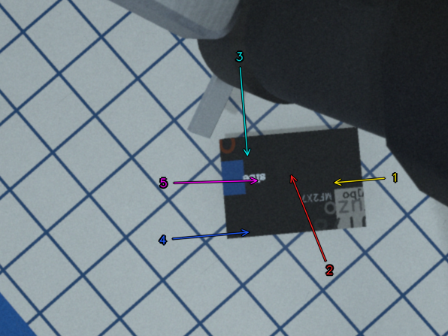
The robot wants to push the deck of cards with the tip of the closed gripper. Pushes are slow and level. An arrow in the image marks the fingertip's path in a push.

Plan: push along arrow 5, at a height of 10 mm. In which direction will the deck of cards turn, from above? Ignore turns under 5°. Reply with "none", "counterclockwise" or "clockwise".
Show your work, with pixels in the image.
The push goes from [174, 182] to [256, 180].
In the image, it goes mostly right.
The center of mass is at [292, 180].
The push's line passes through the center of mass.
Pushing right, through the center of mass, slides it with almost no turn.
Answer: none
